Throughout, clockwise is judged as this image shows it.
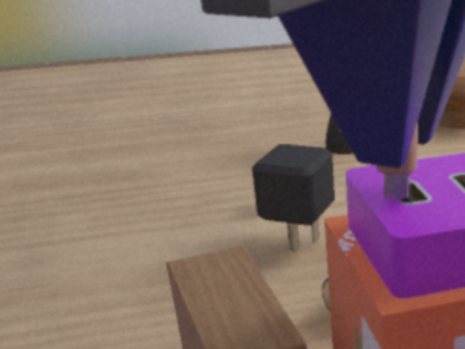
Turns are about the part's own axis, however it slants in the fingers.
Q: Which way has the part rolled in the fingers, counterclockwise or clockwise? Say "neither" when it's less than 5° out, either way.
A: Counterclockwise
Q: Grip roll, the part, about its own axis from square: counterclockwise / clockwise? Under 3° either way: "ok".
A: Counterclockwise
